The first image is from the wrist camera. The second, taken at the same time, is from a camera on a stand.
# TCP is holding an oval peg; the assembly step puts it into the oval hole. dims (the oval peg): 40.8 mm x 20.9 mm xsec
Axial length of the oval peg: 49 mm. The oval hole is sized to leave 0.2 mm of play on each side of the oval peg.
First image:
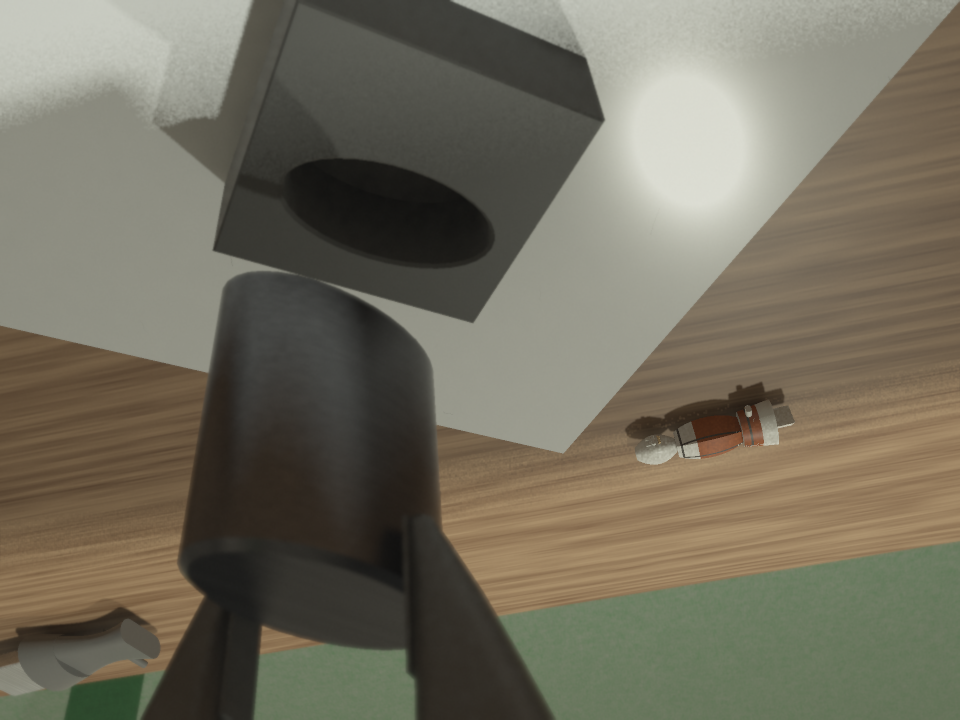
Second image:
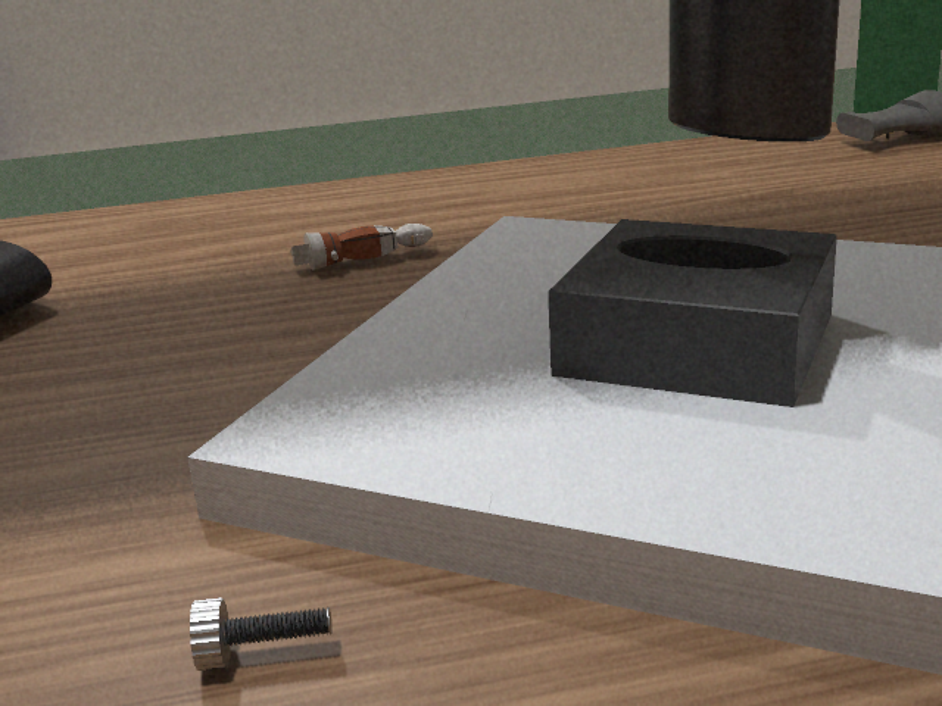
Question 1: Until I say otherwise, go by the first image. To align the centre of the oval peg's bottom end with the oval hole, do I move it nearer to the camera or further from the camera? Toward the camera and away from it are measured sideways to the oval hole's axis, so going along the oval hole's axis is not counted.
nearer
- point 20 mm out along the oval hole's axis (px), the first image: (391, 290)
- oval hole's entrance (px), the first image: (390, 216)
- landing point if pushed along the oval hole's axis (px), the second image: (742, 246)
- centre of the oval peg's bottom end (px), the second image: (746, 128)
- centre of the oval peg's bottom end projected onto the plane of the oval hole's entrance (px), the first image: (338, 225)

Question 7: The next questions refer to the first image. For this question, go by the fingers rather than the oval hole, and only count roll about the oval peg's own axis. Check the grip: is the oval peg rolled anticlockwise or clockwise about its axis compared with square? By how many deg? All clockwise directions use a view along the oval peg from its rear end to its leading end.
anticlockwise, 25°
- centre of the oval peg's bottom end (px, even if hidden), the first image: (333, 335)
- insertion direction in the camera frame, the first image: [-0.08, -0.74, 0.67]

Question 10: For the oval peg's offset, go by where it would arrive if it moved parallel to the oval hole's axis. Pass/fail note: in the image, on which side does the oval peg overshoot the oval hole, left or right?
Left

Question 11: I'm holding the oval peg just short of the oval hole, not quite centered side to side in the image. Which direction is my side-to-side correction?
Rightward.
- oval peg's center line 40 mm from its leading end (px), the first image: (324, 546)

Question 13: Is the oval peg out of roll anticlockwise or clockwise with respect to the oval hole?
clockwise
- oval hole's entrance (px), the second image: (702, 251)
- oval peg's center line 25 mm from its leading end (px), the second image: (750, 17)

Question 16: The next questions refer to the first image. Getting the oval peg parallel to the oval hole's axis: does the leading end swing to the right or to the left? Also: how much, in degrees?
0°
